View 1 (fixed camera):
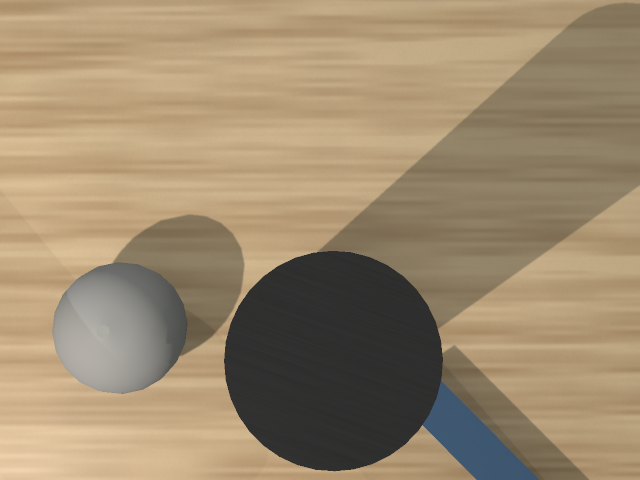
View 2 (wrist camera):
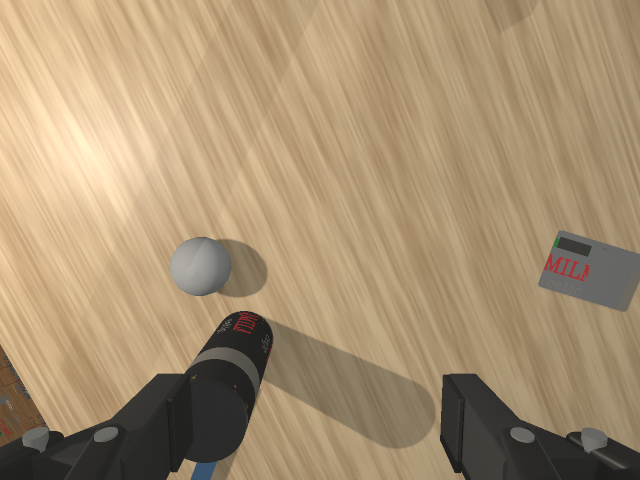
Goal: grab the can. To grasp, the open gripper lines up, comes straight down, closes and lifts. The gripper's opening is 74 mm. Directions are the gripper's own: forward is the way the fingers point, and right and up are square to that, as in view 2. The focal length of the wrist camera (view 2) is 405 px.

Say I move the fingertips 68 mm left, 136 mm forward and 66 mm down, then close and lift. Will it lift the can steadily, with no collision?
Yes.

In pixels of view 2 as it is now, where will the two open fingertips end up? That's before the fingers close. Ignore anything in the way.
[159, 387] and [272, 387]

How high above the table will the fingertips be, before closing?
112 mm

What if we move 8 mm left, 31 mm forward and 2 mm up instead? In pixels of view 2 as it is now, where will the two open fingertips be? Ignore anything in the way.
[196, 355] and [394, 355]

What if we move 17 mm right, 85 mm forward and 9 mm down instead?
[279, 331] and [424, 331]

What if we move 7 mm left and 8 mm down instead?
[169, 431] and [415, 431]

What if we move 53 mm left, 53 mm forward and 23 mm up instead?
[103, 286] and [279, 286]

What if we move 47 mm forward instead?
[228, 344] and [408, 344]

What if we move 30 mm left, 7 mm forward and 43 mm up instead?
[94, 262] and [340, 262]

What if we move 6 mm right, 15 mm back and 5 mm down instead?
[197, 456] and [480, 457]

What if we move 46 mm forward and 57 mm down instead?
[233, 471] and [404, 471]
